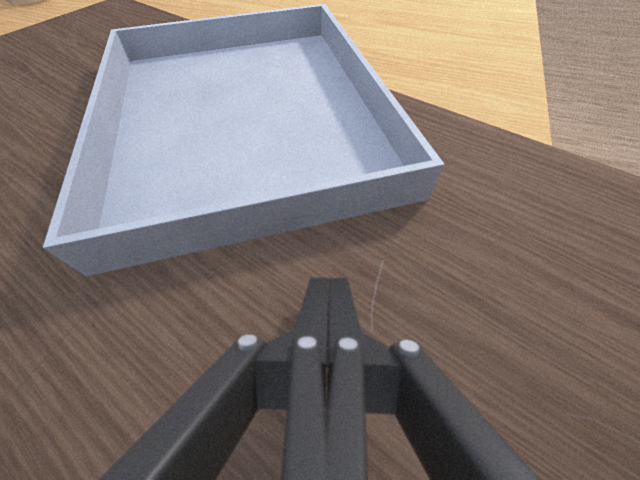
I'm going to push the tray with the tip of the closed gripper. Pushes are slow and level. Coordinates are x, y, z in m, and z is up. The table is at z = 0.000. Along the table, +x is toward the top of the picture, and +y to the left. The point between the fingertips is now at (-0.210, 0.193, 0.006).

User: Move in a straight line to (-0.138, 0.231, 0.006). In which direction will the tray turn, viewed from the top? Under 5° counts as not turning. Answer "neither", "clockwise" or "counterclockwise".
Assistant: neither
